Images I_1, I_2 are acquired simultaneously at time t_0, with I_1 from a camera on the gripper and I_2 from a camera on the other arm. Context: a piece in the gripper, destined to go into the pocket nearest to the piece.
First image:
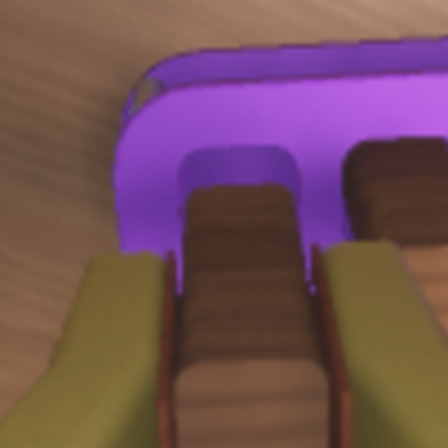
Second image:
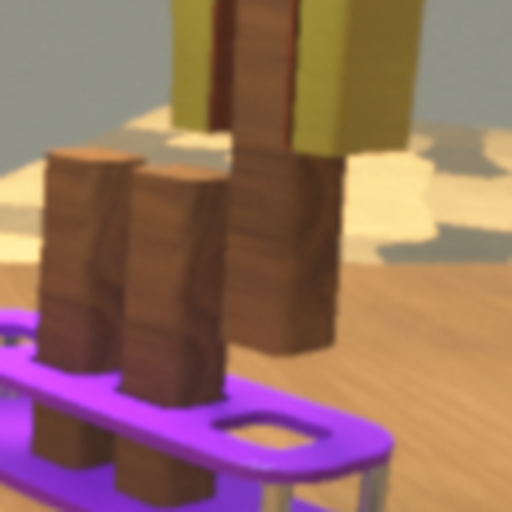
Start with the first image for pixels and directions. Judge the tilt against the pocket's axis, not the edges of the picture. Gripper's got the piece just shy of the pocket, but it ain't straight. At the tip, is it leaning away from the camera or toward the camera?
Away
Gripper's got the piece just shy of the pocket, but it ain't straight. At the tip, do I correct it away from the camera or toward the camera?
Toward
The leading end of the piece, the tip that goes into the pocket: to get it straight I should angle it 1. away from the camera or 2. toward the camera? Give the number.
2
